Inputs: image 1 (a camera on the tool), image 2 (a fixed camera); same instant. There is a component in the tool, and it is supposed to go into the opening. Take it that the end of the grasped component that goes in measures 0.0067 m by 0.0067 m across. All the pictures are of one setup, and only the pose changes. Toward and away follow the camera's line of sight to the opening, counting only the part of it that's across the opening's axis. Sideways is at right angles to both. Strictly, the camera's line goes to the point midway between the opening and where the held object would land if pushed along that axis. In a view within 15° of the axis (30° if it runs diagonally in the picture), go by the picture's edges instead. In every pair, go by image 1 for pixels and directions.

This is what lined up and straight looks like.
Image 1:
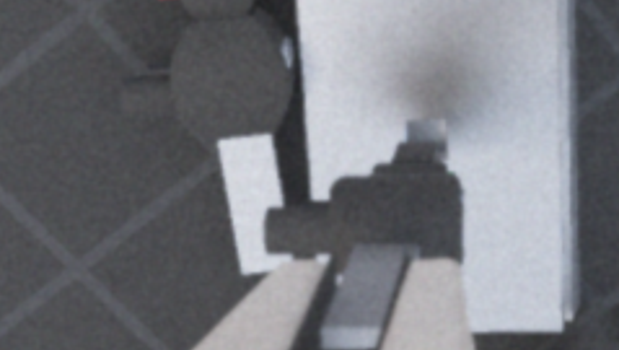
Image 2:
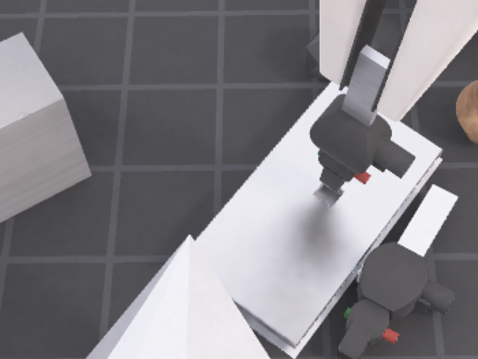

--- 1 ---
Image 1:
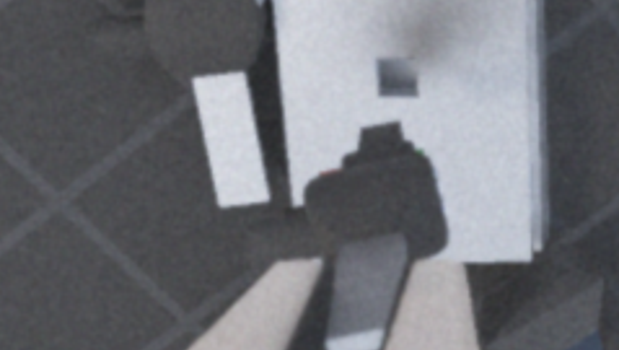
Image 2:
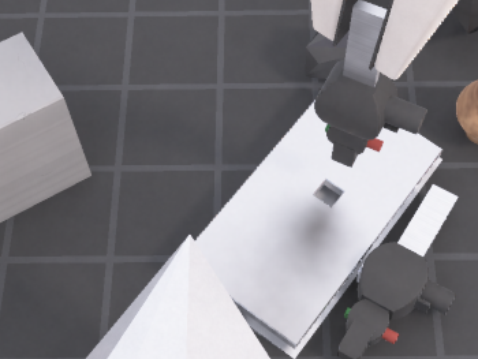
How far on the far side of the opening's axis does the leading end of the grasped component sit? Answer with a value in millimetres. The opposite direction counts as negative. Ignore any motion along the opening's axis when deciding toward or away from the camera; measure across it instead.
3.7
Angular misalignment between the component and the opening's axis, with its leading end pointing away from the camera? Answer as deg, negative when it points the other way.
2
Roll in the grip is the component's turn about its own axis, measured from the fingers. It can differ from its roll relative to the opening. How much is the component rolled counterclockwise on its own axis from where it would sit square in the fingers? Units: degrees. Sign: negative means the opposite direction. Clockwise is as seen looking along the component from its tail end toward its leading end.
10
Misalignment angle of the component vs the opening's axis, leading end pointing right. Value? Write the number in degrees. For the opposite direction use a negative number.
-5
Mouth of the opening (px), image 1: (396,78)
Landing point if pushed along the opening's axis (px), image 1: (399,99)

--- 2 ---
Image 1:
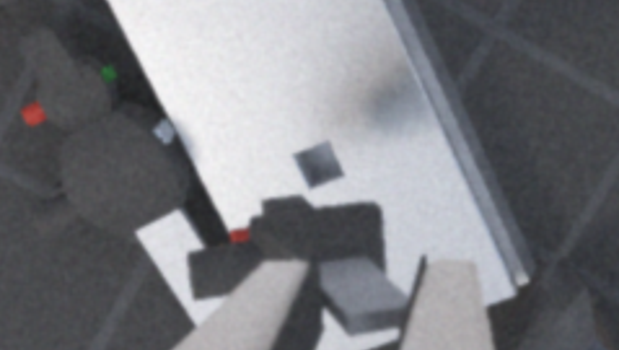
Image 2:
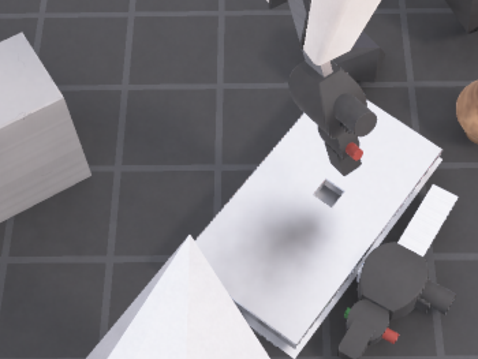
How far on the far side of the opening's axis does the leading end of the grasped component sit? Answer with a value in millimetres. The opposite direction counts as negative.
1.9
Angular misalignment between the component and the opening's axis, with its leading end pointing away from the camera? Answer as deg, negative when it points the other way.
20
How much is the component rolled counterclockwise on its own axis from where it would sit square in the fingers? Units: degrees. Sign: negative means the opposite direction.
2
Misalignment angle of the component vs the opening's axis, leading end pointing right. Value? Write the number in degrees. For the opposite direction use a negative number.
-15
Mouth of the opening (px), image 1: (318,165)
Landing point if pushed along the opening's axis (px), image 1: (305,170)

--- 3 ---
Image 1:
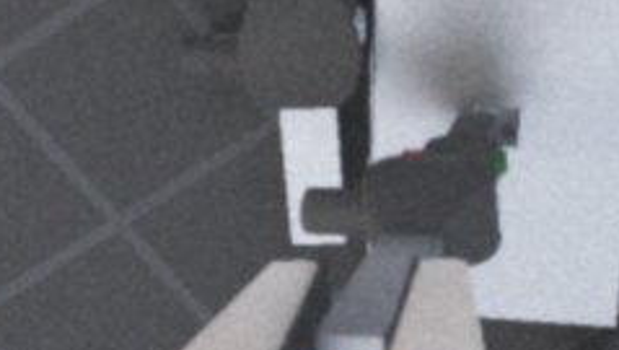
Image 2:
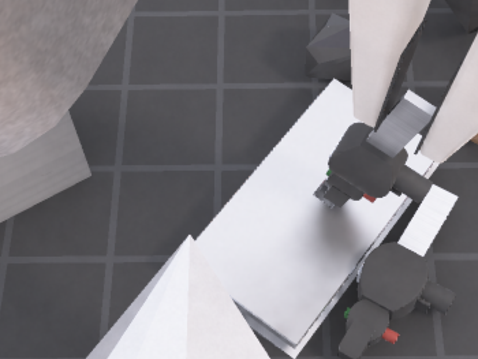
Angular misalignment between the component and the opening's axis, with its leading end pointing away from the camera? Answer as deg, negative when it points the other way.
-3
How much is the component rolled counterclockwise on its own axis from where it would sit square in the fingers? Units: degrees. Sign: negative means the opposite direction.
2
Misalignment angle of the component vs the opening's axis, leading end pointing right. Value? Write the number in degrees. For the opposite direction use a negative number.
10
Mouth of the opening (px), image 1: (497,127)
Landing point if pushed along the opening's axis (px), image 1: (483,126)
